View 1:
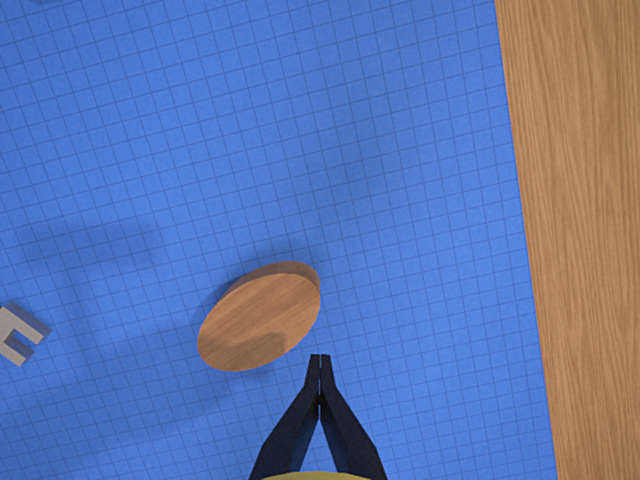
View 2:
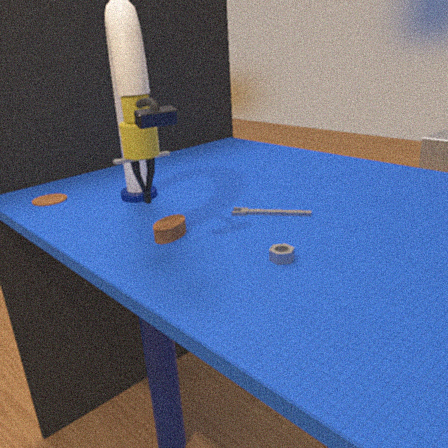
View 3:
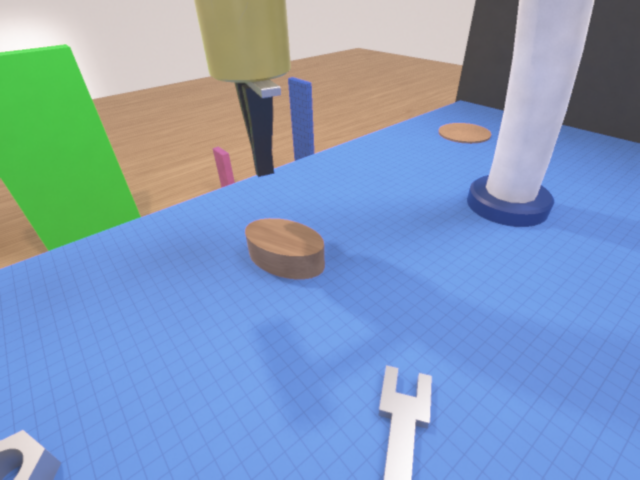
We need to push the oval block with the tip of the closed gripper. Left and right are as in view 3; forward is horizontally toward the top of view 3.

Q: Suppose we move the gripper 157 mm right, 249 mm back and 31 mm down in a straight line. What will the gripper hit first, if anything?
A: Nothing
